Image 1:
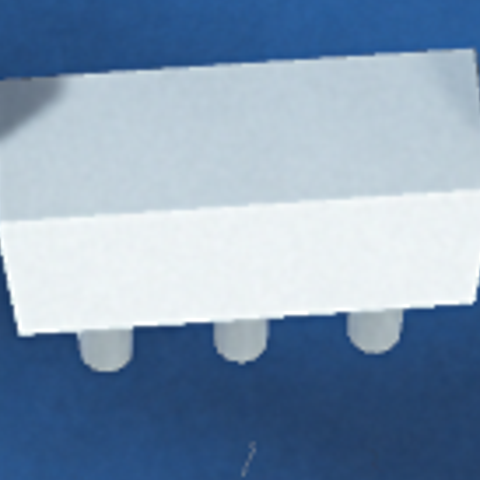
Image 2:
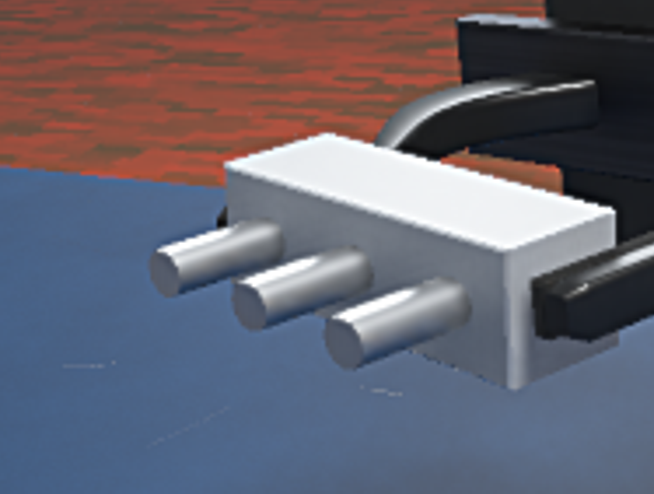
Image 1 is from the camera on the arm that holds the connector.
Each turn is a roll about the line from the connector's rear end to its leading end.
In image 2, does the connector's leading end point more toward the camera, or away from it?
toward
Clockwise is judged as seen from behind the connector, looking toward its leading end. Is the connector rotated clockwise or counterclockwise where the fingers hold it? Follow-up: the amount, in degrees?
counterclockwise, 4.5°
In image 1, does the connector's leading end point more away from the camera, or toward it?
away
